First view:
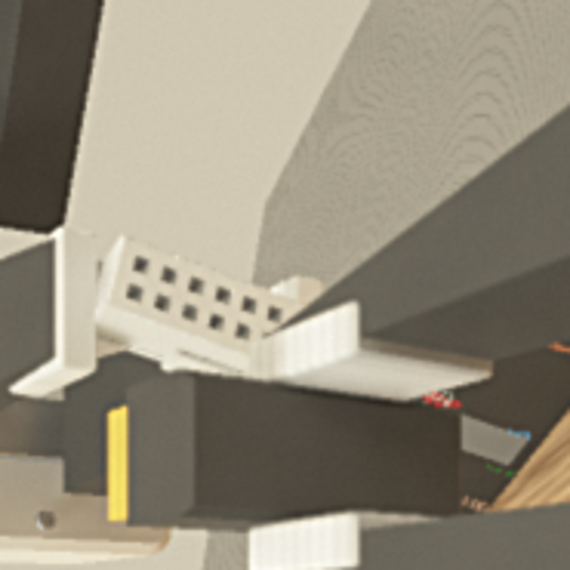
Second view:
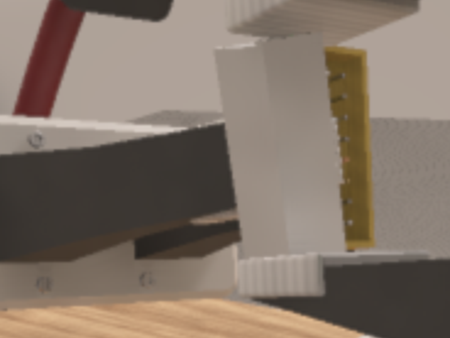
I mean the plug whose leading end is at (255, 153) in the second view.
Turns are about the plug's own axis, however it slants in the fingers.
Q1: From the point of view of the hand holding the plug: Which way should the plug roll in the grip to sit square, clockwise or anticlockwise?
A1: Clockwise
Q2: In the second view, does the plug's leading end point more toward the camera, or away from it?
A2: Away
